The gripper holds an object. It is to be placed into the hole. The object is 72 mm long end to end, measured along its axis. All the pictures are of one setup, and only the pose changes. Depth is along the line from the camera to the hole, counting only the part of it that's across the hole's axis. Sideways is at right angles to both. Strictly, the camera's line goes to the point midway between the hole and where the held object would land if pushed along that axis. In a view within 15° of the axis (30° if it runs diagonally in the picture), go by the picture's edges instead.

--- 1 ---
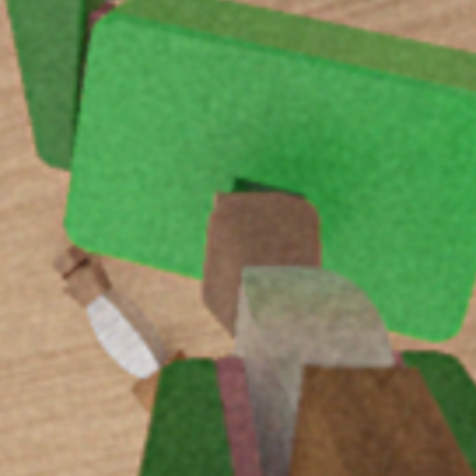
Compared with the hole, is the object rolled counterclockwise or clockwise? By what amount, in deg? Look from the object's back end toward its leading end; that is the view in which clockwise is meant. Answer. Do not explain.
Counterclockwise, 5 degrees
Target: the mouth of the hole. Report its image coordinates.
x=263, y=218

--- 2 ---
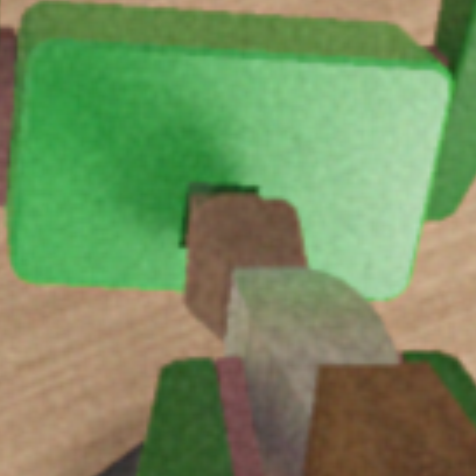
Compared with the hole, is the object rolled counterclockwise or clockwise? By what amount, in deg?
Counterclockwise, 3 degrees
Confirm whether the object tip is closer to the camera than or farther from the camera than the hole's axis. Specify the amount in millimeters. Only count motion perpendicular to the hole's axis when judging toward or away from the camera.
Closer, 0.1 mm
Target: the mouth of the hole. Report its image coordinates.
x=219, y=217
